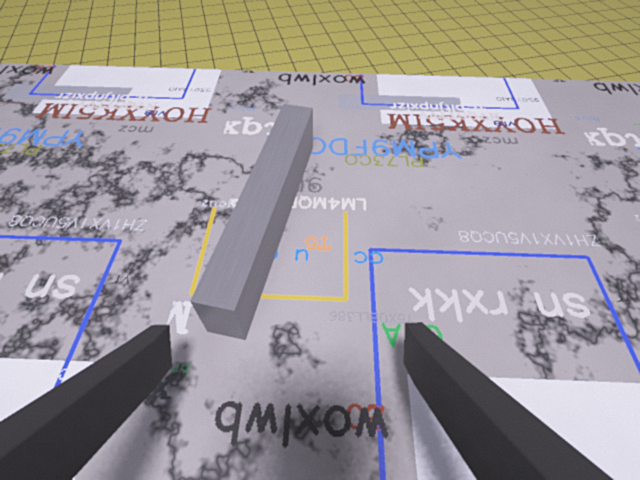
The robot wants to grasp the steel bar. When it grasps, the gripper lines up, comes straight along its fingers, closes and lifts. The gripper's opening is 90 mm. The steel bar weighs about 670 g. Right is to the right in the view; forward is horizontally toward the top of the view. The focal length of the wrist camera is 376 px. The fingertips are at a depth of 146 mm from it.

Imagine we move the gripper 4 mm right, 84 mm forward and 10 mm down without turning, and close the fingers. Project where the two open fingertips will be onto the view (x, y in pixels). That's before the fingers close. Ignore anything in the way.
[220, 201] and [387, 200]

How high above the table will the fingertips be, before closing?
21 mm

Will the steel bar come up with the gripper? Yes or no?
Yes

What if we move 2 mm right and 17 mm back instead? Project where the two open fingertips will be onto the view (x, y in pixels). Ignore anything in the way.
[166, 391] and [416, 388]

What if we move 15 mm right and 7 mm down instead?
[214, 352] and [438, 350]

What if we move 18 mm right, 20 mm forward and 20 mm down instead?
[234, 319] and [428, 317]

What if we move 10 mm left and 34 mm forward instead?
[165, 270] and [370, 269]

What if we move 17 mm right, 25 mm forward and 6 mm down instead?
[227, 295] and [431, 293]

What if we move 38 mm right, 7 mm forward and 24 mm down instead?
[275, 351] and [475, 349]
